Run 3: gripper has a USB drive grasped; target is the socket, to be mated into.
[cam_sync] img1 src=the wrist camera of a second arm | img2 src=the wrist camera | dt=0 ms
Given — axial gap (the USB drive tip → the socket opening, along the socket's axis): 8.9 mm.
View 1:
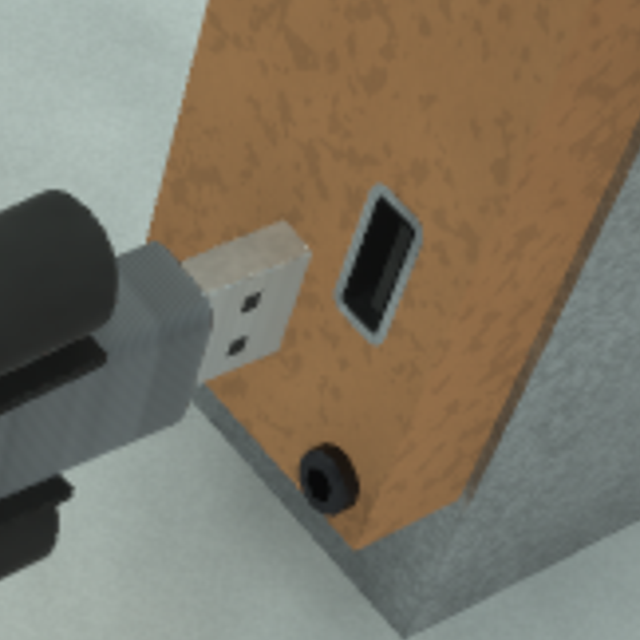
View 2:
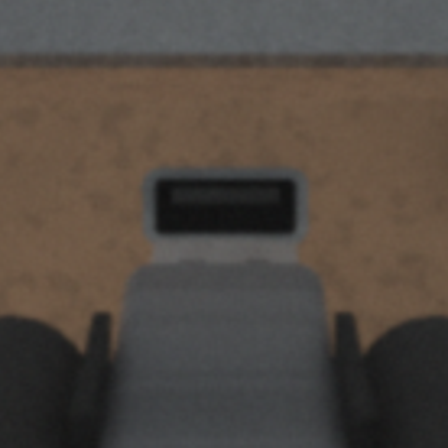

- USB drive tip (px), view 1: (282, 285)
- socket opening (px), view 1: (377, 266)
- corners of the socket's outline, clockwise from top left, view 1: (379, 192), (417, 230), (375, 337), (340, 300)
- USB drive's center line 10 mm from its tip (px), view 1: (189, 324)
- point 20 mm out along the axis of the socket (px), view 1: (197, 350)
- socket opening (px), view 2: (225, 207)
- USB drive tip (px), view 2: (224, 264)
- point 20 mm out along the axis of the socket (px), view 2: (225, 283)
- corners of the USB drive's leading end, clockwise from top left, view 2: (153, 239), (296, 240), (295, 289), (154, 289)
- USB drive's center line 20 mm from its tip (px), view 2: (224, 365)
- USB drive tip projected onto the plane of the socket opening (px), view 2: (224, 232)
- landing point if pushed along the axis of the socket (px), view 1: (361, 249)
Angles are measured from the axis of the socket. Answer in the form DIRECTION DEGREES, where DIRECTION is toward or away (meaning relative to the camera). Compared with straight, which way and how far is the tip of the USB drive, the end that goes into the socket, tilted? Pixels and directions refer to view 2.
toward 2
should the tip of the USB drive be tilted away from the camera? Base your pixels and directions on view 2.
yes
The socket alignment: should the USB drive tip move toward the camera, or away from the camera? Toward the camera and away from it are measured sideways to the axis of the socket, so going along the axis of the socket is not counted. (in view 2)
toward
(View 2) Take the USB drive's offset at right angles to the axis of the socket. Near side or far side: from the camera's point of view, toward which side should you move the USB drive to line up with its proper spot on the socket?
Near side
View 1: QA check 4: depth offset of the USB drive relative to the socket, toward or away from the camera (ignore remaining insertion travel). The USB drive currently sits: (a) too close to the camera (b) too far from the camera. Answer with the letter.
b
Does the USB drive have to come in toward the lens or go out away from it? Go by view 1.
in
